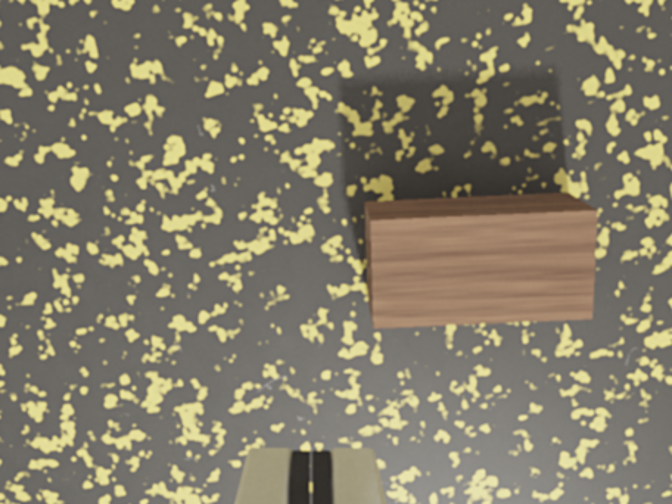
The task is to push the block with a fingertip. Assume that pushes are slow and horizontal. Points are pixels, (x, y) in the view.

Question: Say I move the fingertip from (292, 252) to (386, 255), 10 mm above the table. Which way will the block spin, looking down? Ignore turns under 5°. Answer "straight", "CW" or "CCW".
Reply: straight
